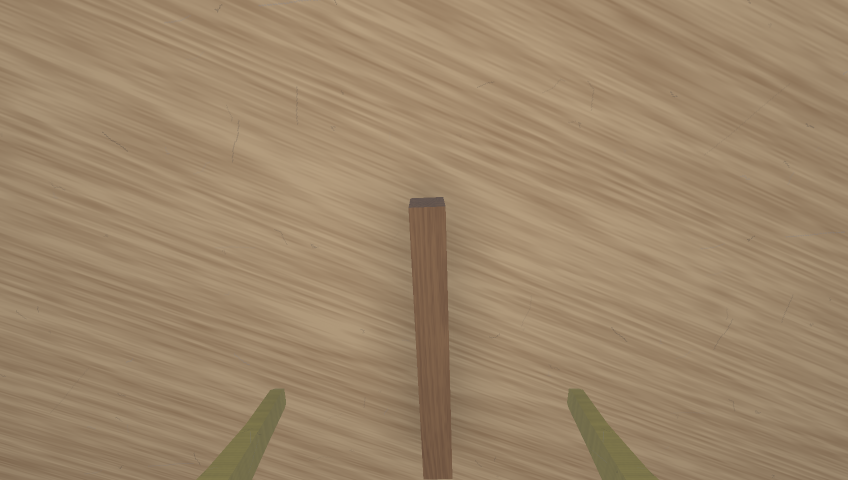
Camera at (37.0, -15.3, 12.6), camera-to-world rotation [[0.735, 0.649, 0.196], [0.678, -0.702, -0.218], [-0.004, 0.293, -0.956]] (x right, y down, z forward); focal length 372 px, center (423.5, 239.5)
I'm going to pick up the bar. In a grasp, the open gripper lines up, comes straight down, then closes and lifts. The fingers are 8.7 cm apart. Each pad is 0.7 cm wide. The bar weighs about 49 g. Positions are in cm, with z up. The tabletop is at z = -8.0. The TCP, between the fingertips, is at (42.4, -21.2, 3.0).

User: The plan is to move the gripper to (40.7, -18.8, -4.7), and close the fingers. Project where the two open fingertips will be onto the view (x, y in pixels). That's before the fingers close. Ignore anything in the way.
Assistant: (342, 235) and (522, 234)

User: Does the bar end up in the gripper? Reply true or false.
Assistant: false
